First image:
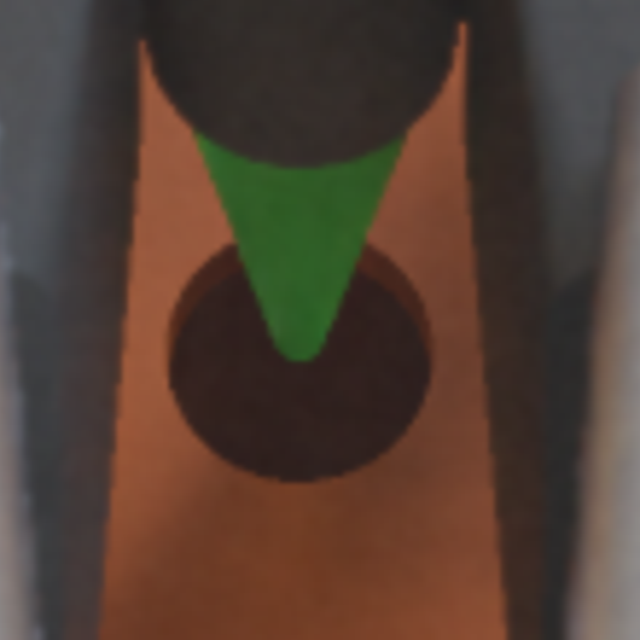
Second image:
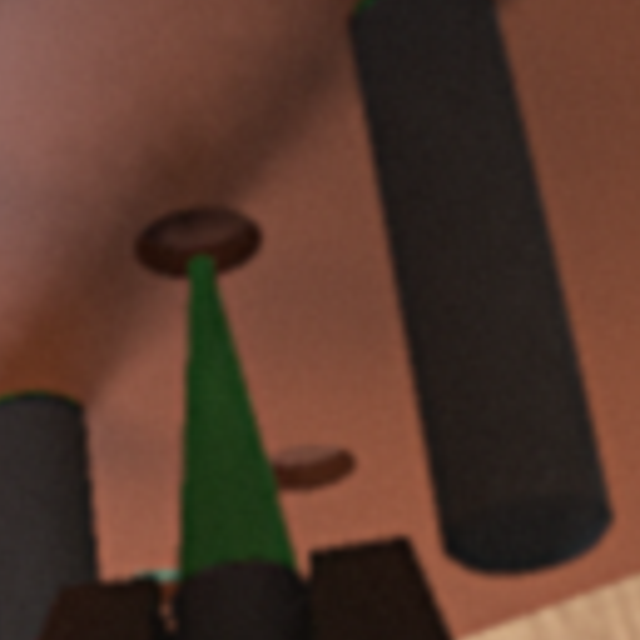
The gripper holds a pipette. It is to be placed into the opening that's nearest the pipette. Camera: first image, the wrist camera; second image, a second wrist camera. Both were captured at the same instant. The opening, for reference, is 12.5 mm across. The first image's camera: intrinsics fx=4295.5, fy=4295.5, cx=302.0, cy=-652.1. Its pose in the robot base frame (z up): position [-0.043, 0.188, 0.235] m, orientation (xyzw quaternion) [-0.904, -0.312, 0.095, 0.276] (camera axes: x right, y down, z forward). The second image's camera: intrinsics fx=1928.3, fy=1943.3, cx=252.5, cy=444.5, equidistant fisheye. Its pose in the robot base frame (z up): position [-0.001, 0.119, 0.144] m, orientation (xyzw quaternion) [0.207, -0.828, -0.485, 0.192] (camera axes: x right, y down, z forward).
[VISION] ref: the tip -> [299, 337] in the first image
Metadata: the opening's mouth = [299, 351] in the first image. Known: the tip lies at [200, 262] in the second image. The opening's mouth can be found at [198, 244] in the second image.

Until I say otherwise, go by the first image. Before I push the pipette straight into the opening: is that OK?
Yes. It's lined up and straight, so slide it straight in.

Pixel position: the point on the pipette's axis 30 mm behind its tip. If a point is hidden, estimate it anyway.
[301, 62]

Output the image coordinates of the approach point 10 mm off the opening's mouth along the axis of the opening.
[299, 269]

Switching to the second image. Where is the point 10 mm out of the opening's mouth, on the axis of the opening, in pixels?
[209, 335]

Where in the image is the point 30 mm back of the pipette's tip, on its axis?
[235, 553]

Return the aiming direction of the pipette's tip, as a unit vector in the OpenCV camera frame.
[-0.11, -0.88, 0.45]

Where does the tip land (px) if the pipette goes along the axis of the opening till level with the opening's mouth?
[198, 244]

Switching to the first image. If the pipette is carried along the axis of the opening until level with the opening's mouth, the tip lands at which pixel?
[299, 354]
